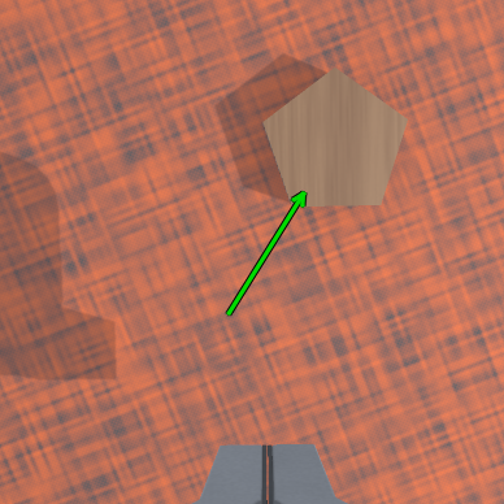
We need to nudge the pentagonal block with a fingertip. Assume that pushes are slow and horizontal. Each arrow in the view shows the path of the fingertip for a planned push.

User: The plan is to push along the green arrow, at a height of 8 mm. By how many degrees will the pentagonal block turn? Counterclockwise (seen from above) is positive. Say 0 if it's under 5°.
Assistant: 0
